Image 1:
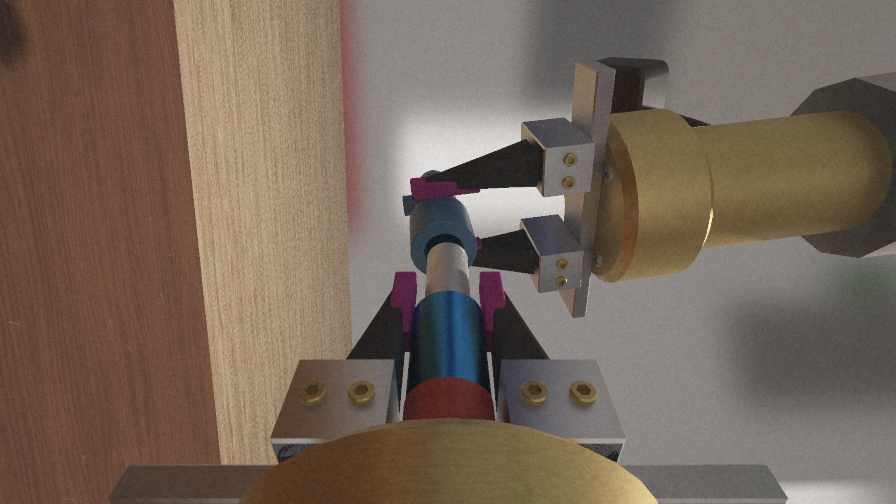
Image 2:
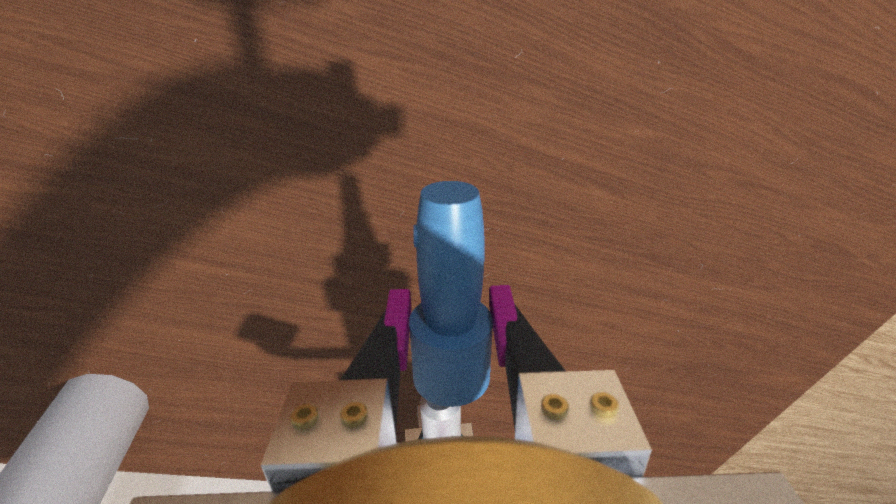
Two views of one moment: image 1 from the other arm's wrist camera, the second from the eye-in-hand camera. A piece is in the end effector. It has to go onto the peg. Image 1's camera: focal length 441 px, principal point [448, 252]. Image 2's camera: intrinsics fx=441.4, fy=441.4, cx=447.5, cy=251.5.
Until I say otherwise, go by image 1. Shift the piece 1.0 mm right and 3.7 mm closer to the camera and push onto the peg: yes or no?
No. Swing the piece's rear end 5 degrees right, pivoting on its leading end. Then make that move, and guide it straight on.
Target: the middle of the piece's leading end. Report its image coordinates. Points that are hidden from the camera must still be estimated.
[444, 251]
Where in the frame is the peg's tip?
[447, 256]
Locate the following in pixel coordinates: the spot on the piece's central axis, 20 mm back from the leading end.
[439, 223]
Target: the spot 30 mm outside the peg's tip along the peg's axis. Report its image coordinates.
[446, 211]
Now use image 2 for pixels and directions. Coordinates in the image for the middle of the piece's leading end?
[451, 376]
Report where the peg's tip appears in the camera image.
[439, 398]
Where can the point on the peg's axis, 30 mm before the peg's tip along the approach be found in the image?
[435, 328]
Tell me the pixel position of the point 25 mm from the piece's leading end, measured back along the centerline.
[450, 308]
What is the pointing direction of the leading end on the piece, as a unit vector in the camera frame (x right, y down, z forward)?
[0.01, 0.85, 0.53]
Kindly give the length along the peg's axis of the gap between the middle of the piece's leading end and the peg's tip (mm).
8.7
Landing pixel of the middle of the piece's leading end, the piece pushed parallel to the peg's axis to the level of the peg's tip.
[452, 394]
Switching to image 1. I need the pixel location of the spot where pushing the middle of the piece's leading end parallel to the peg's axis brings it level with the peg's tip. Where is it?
[444, 266]
